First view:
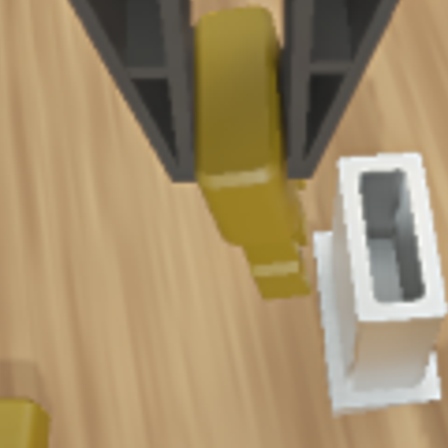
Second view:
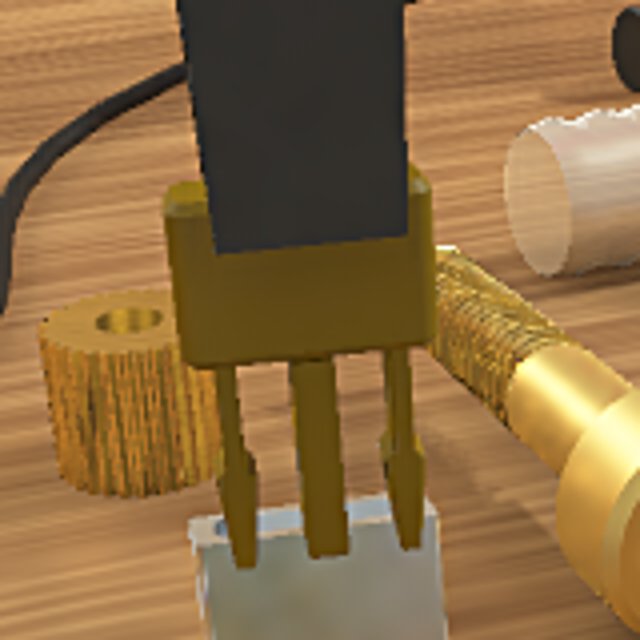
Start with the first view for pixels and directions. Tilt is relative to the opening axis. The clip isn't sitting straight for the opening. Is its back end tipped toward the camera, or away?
Toward

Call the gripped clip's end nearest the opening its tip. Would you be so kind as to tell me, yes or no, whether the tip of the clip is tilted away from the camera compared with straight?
Yes

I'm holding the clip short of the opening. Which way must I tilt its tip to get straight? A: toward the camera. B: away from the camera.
A

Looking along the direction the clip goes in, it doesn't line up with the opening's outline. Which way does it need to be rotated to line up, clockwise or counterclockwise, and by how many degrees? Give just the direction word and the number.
counterclockwise 3

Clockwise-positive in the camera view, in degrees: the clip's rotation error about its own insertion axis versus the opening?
3°

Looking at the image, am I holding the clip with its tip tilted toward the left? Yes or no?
No

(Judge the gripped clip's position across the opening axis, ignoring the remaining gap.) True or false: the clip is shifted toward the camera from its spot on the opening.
True

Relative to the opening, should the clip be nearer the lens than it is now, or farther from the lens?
Farther

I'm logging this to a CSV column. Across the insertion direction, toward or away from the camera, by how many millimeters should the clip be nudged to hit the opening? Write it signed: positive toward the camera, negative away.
-2.8

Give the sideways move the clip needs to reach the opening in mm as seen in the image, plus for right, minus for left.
+14.9 mm

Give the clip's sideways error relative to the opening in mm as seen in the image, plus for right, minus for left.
-14.9 mm
